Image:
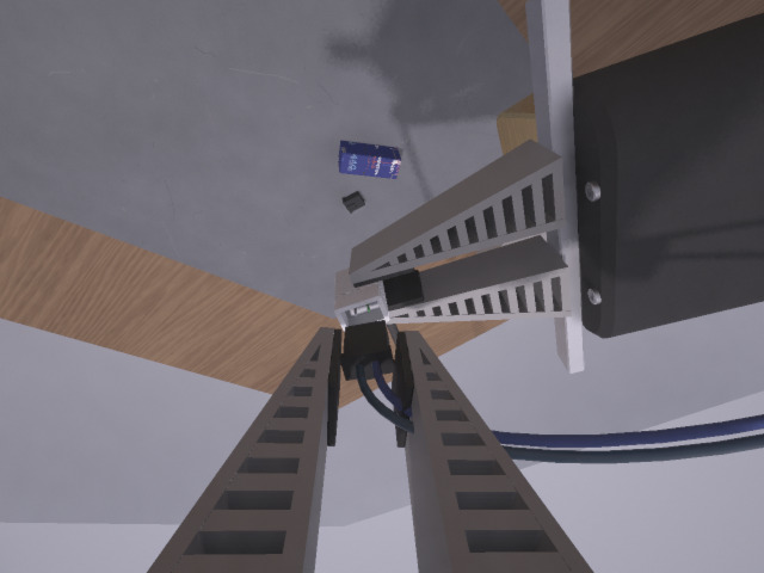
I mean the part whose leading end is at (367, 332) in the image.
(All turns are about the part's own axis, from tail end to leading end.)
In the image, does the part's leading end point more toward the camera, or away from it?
Away
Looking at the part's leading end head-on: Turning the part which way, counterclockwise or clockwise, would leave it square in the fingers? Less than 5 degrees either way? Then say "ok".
Counterclockwise
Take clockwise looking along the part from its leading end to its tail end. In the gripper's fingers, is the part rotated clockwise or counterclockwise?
Clockwise
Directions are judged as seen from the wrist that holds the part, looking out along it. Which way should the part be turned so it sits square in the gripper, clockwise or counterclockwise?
Clockwise
